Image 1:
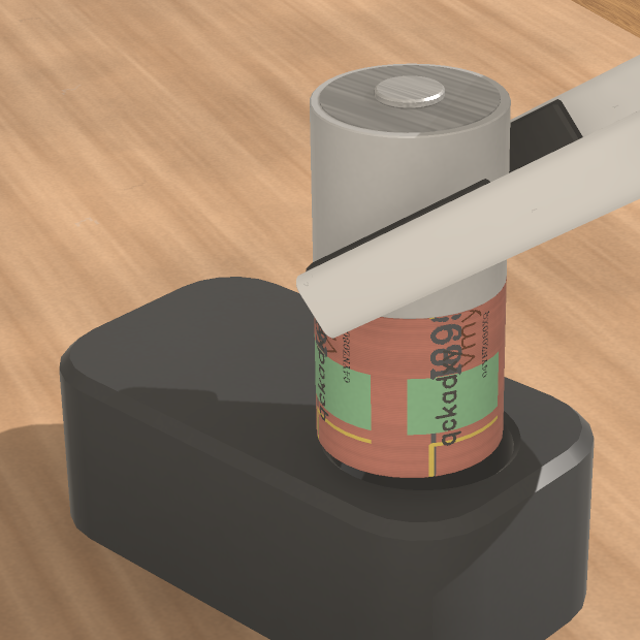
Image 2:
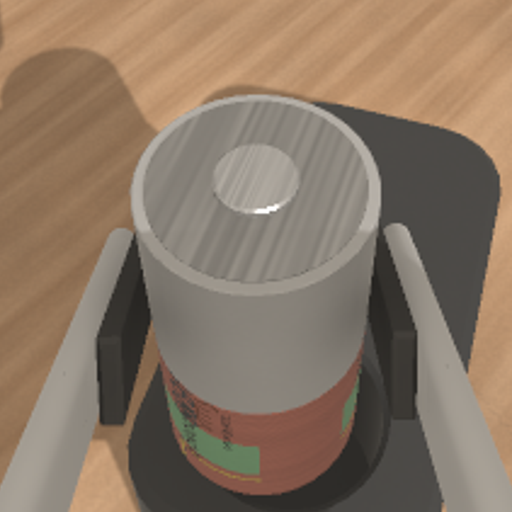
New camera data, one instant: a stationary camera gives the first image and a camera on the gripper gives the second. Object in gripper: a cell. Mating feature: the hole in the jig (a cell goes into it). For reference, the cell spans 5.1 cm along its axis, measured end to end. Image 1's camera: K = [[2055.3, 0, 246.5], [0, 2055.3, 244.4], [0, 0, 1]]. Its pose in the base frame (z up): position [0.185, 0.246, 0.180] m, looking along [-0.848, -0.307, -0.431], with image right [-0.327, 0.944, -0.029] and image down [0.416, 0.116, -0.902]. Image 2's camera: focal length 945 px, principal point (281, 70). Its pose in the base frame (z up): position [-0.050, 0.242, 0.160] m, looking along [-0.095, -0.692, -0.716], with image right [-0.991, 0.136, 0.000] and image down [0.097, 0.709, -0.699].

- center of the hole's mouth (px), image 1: (419, 436)
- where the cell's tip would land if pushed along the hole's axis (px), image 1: (409, 449)
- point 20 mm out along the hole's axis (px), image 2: (292, 342)
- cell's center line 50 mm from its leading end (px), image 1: (409, 96)

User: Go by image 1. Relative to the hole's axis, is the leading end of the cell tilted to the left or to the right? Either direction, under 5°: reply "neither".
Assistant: neither

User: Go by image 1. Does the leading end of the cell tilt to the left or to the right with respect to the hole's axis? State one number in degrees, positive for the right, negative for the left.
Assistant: 0
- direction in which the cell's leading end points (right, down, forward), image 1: [0.03, 0.90, 0.43]
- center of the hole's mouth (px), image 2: (291, 411)
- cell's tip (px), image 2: (262, 401)
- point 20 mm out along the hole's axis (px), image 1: (420, 311)
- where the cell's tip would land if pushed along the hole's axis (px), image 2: (263, 411)

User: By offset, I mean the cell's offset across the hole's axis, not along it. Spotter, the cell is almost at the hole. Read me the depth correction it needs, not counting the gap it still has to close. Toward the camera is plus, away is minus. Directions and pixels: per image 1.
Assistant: -4 mm

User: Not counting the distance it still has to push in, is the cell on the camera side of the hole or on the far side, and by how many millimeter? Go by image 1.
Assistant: On the camera side, 4 mm.
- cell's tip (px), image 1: (409, 430)
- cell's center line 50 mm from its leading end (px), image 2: (255, 183)
